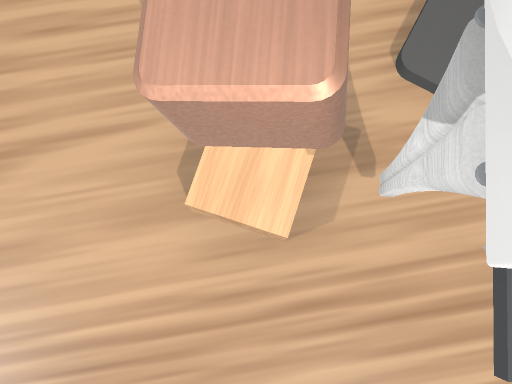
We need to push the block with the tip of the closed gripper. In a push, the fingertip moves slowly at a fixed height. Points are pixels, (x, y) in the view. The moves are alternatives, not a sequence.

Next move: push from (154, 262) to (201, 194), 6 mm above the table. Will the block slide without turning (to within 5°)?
No.

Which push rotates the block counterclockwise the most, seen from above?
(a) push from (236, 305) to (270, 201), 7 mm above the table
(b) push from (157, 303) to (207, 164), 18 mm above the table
(a)

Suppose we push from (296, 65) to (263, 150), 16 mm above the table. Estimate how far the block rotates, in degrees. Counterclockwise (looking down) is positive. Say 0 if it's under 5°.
0

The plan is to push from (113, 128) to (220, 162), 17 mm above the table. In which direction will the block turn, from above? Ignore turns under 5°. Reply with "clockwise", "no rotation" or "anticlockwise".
no rotation

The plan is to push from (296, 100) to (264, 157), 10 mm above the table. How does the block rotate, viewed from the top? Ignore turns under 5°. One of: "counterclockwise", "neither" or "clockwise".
neither

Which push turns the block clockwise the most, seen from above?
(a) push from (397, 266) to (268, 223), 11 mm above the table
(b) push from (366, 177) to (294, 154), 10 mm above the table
(a)
